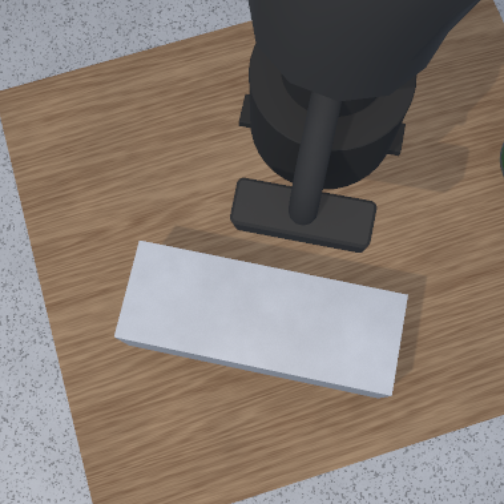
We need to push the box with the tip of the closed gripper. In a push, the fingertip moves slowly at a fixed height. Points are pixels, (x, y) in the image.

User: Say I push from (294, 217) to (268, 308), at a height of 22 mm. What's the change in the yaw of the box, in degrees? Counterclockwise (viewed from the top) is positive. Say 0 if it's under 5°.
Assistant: 0
